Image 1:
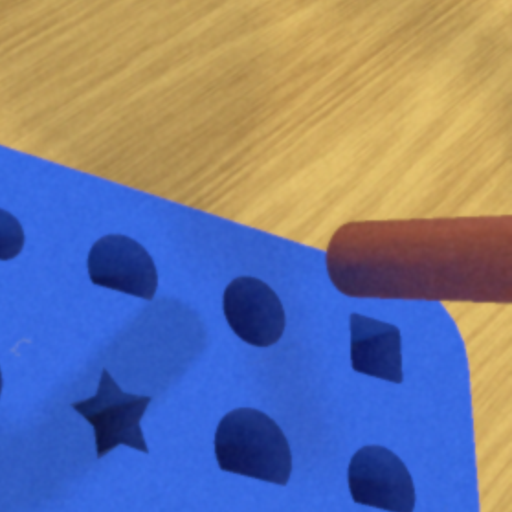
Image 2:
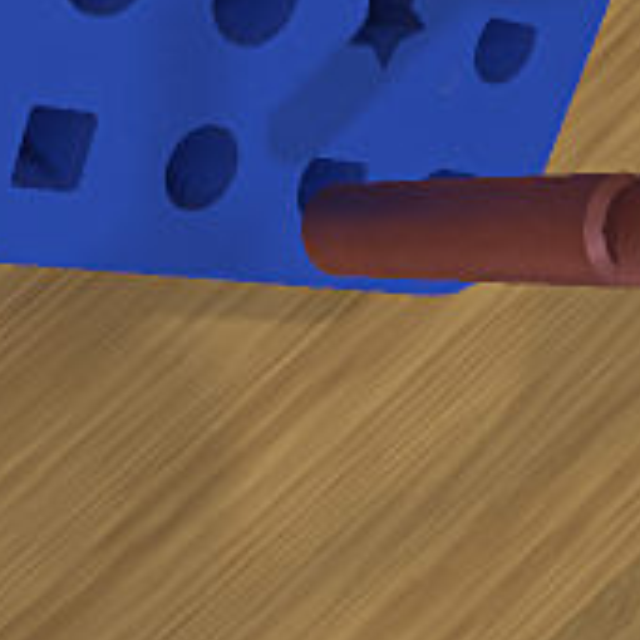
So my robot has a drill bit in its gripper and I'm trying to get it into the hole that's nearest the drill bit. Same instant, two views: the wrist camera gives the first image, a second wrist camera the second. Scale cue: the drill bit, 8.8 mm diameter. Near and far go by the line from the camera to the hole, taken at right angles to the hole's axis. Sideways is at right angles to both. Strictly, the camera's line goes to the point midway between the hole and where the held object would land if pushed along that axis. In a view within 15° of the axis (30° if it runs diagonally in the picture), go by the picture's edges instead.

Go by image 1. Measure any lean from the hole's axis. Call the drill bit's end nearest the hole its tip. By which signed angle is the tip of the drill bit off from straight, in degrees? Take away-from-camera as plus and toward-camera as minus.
+8°

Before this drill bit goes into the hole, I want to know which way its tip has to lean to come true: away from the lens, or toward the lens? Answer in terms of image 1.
Toward the lens

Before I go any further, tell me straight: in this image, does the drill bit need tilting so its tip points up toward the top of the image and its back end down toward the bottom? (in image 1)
No
